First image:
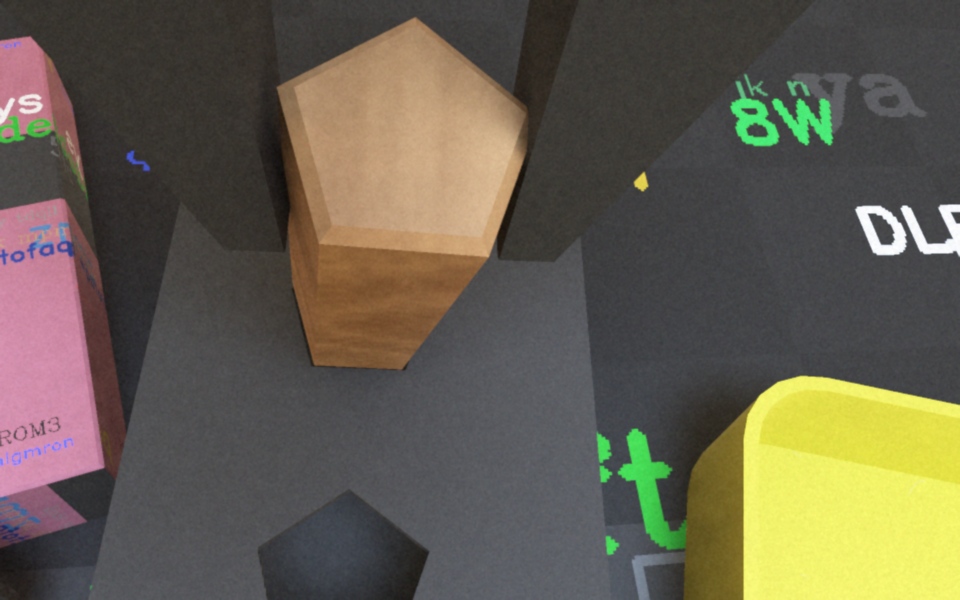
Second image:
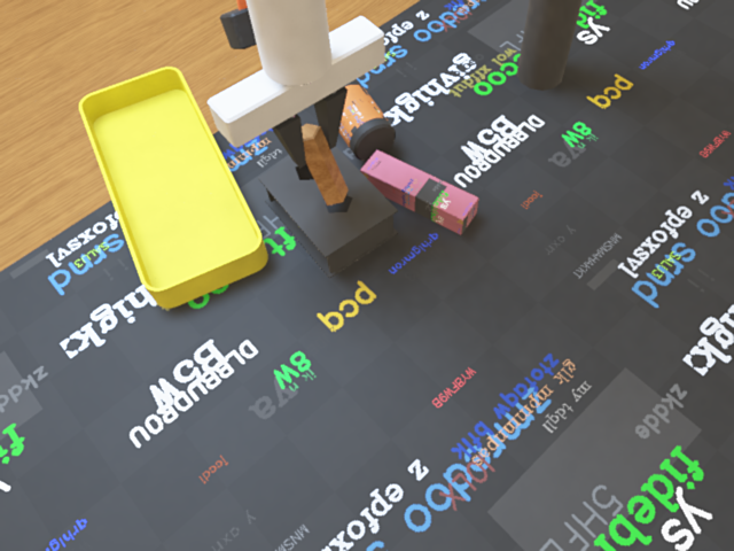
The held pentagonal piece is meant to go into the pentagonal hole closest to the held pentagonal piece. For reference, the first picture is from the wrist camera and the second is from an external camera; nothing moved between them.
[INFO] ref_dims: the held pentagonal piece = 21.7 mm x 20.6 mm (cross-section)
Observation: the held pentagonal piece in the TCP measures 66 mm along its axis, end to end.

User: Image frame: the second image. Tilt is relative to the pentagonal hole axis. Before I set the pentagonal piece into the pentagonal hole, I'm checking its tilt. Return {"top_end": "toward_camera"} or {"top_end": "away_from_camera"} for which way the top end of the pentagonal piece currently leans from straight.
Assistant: {"top_end": "away_from_camera"}
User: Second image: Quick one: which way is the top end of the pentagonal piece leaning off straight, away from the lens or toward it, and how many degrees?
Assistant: Away from the lens, 13°
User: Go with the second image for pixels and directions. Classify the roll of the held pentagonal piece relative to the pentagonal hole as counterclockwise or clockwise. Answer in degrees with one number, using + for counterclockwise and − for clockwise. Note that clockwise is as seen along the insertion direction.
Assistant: 1
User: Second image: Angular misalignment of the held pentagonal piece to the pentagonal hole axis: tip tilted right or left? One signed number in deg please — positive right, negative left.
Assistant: 13
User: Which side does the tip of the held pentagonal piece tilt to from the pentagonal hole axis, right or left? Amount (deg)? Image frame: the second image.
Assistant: right, 13°
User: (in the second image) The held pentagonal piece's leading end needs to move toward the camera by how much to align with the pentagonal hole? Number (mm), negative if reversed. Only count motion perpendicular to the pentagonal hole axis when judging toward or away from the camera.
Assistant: 2.0
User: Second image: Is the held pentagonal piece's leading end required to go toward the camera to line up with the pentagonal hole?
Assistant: yes
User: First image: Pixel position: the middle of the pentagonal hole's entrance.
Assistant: (362, 312)
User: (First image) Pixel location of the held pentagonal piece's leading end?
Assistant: (361, 310)
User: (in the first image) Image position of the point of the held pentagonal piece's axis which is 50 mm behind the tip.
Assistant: (392, 203)
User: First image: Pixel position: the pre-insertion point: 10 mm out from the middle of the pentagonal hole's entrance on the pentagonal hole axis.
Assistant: (361, 280)
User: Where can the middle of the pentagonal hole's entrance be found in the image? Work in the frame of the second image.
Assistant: (338, 202)
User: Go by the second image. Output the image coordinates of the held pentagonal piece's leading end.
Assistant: (335, 196)
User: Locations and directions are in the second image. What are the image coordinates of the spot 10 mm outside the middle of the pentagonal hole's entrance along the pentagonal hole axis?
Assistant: (336, 194)
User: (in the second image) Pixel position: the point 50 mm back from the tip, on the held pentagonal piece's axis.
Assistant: (313, 148)
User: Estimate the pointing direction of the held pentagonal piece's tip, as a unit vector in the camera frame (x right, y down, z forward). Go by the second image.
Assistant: [0.29, 0.63, 0.72]
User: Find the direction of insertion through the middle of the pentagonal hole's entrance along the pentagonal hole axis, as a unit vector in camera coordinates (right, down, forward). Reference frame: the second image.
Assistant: [0.04, 0.51, 0.86]
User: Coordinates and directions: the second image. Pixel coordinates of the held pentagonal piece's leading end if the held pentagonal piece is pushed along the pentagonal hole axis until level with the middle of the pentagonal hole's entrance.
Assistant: (336, 200)
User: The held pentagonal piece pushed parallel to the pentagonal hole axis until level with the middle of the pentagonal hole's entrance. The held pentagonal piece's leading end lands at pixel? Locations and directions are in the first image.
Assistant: (361, 324)
